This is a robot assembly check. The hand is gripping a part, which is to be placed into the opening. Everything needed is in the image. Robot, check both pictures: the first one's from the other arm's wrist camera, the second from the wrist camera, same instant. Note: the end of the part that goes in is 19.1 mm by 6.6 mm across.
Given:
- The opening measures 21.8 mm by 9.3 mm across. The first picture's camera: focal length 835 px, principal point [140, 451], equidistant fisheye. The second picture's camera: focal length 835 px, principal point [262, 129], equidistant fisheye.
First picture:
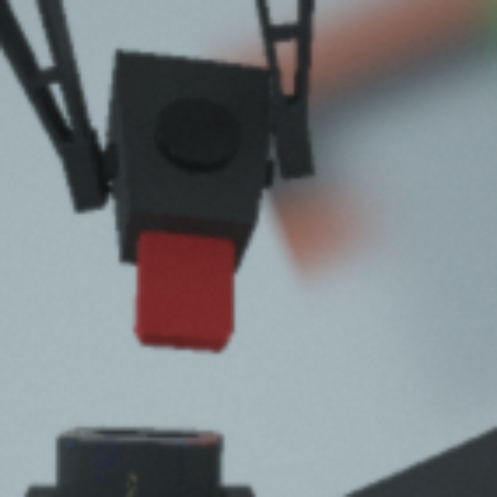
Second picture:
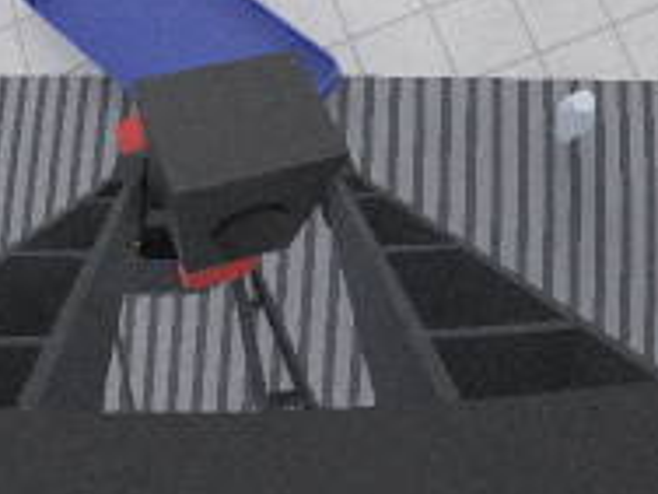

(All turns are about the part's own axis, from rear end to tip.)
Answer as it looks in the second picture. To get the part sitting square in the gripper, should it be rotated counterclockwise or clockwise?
Clockwise
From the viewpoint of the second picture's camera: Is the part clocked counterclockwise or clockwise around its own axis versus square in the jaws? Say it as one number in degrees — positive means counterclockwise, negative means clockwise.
19
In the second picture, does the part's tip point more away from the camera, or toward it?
Away
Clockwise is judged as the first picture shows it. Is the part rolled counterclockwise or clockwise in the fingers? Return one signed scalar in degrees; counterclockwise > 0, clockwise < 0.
-19
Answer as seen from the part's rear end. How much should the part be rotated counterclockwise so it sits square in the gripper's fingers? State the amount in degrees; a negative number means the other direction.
-19
